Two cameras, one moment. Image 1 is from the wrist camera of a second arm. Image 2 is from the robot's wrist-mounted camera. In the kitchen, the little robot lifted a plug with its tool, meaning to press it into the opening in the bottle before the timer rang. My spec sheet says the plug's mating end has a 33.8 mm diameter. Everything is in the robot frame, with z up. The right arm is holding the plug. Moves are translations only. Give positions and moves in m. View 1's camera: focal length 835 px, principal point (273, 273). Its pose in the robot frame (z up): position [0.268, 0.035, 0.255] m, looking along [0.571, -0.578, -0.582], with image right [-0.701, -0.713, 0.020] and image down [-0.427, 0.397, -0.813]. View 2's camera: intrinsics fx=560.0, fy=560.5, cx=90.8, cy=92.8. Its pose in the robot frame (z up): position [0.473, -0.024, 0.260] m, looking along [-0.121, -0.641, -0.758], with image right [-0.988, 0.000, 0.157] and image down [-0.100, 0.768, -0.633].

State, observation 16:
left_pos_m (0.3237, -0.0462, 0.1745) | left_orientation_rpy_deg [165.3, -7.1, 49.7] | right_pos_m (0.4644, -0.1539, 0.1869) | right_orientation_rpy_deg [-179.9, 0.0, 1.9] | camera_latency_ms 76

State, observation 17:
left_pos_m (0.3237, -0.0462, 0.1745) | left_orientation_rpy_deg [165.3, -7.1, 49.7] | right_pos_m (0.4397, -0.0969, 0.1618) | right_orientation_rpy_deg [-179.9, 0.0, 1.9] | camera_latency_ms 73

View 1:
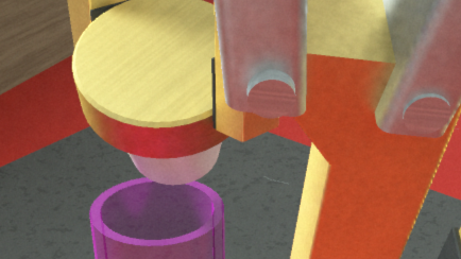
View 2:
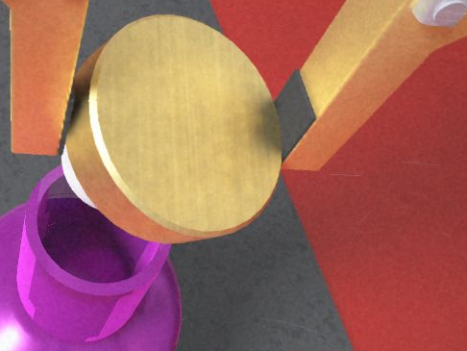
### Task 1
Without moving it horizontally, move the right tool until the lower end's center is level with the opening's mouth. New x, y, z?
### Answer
(0.4397, -0.0969, 0.1448)
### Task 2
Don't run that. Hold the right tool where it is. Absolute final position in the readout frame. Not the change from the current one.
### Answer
(0.4397, -0.0969, 0.1618)
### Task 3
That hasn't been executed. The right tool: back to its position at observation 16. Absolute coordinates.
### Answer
(0.4644, -0.1539, 0.1869)
